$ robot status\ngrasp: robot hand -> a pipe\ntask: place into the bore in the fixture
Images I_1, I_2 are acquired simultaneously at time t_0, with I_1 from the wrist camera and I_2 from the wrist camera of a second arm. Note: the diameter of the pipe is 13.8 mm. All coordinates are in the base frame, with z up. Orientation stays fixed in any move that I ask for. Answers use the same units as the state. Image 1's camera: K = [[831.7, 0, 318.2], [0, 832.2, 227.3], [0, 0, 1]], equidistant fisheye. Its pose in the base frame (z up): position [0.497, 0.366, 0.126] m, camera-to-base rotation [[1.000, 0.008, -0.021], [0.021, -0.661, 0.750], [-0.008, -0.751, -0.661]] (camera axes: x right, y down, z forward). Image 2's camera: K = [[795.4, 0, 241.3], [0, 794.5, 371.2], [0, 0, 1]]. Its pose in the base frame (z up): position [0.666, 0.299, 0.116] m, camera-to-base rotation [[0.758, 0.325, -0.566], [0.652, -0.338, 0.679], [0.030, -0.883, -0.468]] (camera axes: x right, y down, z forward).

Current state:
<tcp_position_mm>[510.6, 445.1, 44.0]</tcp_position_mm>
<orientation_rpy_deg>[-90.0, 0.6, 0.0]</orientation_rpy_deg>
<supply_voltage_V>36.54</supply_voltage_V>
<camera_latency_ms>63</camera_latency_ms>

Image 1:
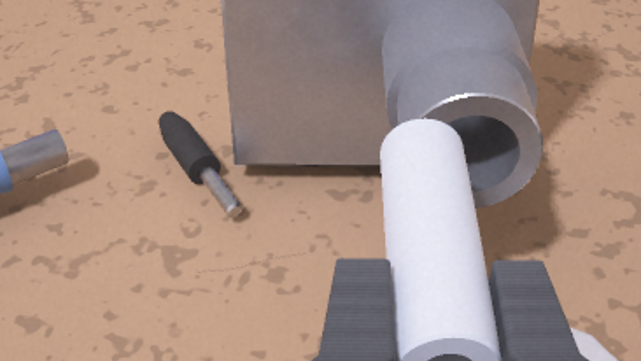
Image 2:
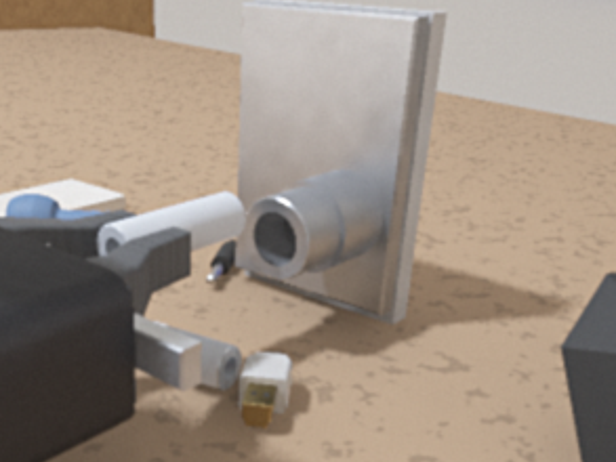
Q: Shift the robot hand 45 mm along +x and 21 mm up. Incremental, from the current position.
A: [45.0, 0.0, 21.0]
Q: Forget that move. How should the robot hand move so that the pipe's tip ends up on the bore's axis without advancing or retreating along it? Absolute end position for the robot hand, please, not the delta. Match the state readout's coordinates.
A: [521.2, 445.1, 36.6]
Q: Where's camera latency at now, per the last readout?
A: 63 ms
